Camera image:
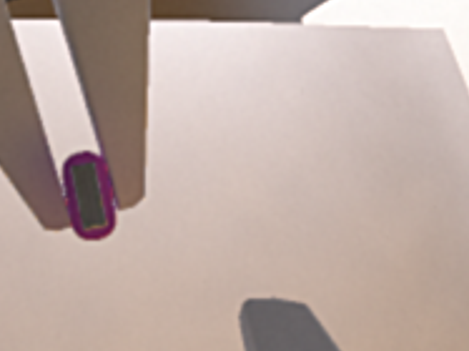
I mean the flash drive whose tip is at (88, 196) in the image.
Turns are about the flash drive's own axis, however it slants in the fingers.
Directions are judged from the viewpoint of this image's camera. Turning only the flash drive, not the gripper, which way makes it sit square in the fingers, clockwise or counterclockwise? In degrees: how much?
Counterclockwise, 6°
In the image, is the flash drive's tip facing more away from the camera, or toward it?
Toward
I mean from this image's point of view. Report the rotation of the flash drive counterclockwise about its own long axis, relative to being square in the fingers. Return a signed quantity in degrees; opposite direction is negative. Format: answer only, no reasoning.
-6
